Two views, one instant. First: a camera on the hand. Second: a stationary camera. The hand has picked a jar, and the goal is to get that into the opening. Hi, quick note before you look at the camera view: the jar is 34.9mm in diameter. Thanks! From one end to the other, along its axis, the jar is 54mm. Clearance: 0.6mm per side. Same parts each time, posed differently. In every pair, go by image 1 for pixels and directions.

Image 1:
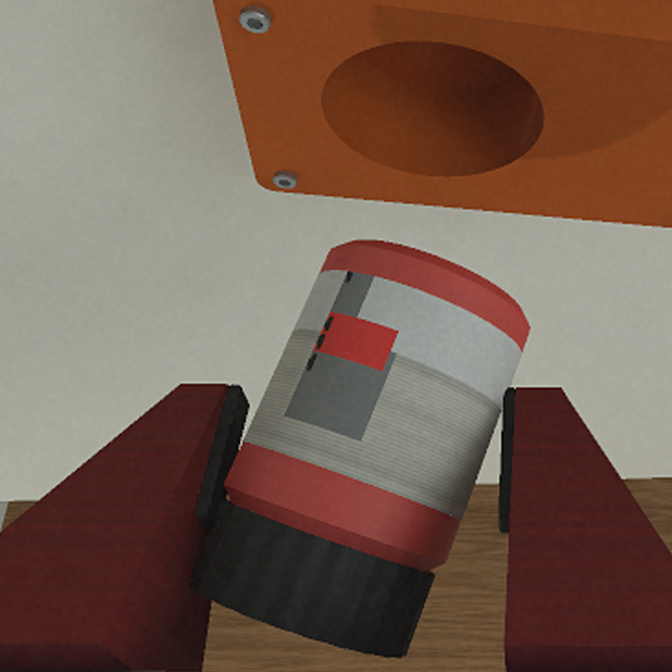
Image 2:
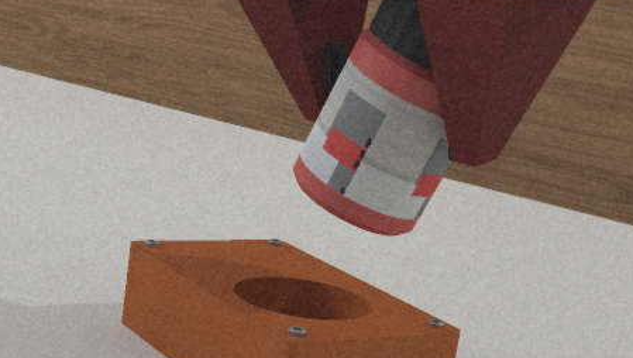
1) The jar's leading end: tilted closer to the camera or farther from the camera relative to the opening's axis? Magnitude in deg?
10° closer

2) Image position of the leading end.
(434, 284)

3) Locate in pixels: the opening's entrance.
(434, 116)

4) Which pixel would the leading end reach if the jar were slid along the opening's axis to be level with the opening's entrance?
(443, 158)

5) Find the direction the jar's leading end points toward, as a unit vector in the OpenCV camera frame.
[0.32, -0.90, 0.31]

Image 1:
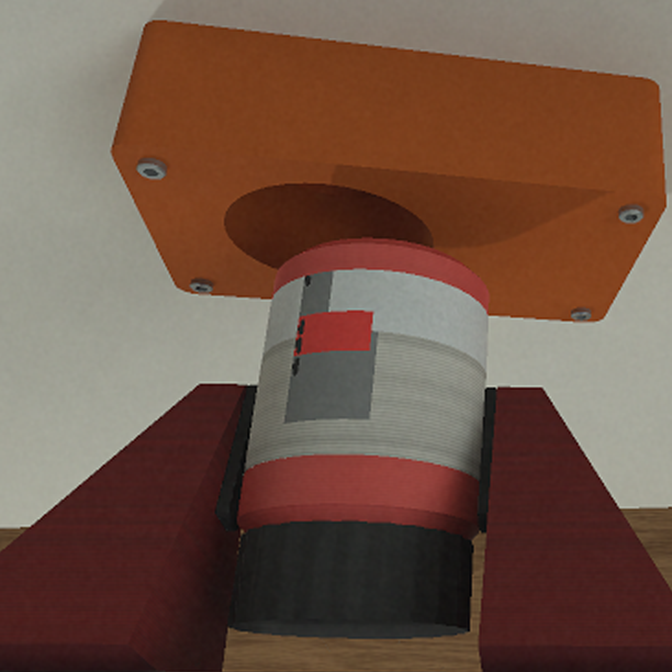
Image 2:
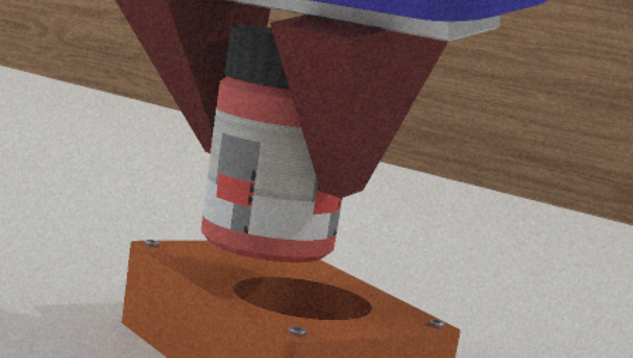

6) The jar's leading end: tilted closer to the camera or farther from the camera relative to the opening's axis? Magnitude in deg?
0°

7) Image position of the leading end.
(385, 282)

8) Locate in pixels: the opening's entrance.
(331, 238)

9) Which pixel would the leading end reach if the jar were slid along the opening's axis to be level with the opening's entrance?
(390, 225)

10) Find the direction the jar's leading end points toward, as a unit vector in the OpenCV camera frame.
[0.00, -0.90, 0.44]
